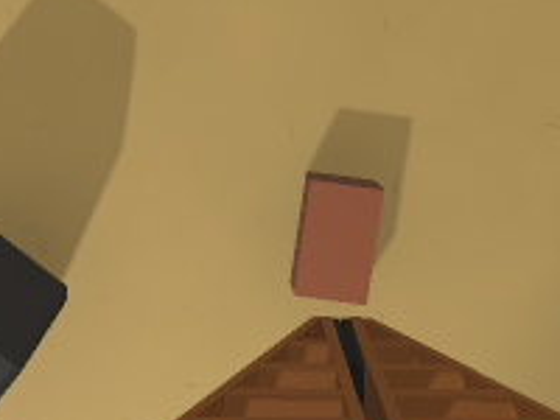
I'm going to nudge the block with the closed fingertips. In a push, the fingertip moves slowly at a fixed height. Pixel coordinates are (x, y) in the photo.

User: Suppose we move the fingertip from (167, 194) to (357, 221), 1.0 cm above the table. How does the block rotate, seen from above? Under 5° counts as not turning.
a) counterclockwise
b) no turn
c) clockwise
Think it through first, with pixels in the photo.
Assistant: In the photo, it goes mostly right.
The center of mass is at (335, 237).
The push's line passes above the center of mass.
Pushing right, above the center of mass, turns it clockwise.
Answer: c
